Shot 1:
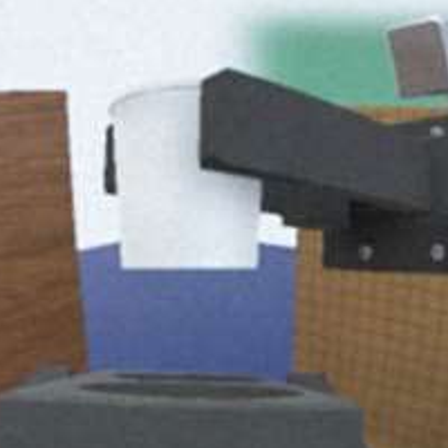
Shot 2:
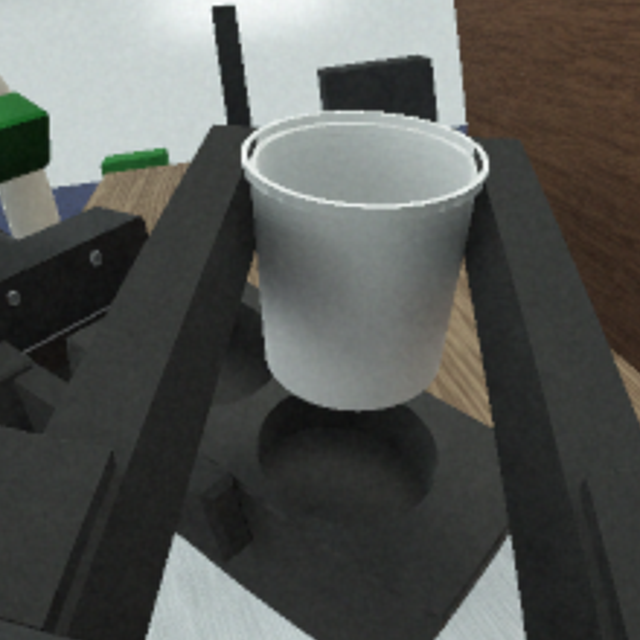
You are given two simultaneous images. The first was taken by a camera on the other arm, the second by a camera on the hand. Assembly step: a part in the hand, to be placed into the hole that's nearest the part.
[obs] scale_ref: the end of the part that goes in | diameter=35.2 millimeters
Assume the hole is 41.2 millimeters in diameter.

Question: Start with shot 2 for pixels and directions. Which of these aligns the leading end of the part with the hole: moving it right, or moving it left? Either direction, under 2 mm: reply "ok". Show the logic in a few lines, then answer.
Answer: Leading end at [353, 352], hole at [348, 449]
Gap along the axis ≈ 28.9 mm
Pushed straight in, it lands at [334, 437]
Its miss has a component of 16.7 px left
Scale that way ≈ 4.44 px/mm
Offset = 16.7 / 4.44 = 3.8 mm
Answer: right
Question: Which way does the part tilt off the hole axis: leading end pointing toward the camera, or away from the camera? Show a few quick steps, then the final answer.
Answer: If it were straight, the part would be seen about 46° from end-on
It's seen about 51° from end-on
Its rear end leans 51 - 46 = 5° away from the camera, so its leading end points toward the camera
Answer: toward
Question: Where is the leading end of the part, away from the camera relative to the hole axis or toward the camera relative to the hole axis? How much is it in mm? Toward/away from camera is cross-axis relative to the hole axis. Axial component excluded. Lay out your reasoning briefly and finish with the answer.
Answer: Shot 2: leading end at [353, 352], hole at [348, 449]
Shot 1: leading end at [189, 267], hole at [188, 377]
Let g be the gap along the axis, d the offset away from shot 2's camera, and s the offset to the right in shot 2
s ≈ -3.8 mm
In shot 2 it looks 19.6 mm out along the axis: 0.61 g + 0.79 d + 0.01 s = 19.6
In shot 1 it looks 28.6 mm out along the axis: 1.0 g - 0.02 d + 0.04 s = 28.6
Solving: g = 28.8 mm, d = 2.6 mm
Answer: away, 2.6 mm
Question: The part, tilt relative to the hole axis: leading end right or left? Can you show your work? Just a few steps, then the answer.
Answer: Leading end at [353, 352]
30 mm back along its center line: [361, 223]
If it were straight, that would be at [378, 234]
The difference has a component of 19.7 px left
At about 5.57 px/mm, that's 19.7 / 5.57 = 3.5 mm
Its rear end leans asin(3.5 / 30) = 7° that way, so its leading end points right
Answer: right
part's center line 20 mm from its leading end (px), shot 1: [189, 192]
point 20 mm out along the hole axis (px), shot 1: [190, 303]
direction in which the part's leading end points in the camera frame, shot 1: [0.00, 0.99, 0.12]
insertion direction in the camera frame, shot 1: [-0.03, 1.00, -0.03]
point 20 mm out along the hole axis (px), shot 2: [362, 393]
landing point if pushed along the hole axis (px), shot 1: [186, 378]
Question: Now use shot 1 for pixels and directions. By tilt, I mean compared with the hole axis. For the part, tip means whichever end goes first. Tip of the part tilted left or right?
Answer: Right
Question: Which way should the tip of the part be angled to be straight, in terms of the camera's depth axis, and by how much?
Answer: Toward the camera, 9°
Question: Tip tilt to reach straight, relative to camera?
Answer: 9° toward the camera.
